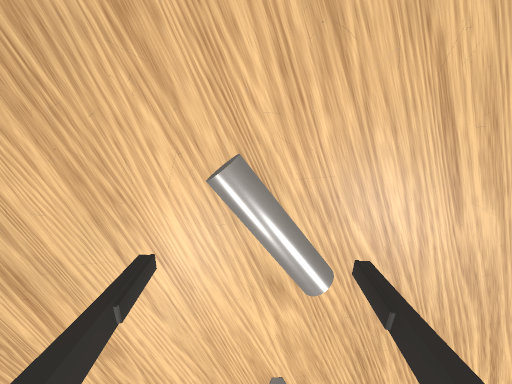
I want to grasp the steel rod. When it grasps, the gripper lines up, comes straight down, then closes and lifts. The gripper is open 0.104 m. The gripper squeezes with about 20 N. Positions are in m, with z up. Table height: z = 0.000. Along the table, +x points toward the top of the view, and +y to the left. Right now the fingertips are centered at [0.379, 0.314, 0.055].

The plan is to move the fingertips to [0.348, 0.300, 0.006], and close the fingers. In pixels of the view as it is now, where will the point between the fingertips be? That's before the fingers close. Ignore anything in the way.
[272, 257]

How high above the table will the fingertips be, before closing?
0.006 m

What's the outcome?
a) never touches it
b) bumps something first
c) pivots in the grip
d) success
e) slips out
c

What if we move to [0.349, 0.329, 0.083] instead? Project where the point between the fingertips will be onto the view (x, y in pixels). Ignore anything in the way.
[220, 358]

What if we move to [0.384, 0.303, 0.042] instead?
[274, 241]

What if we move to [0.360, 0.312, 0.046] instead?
[257, 281]

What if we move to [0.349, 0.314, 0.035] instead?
[255, 282]

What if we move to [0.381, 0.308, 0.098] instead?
[272, 340]

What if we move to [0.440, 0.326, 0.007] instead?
[235, 137]

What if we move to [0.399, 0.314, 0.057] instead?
[255, 232]
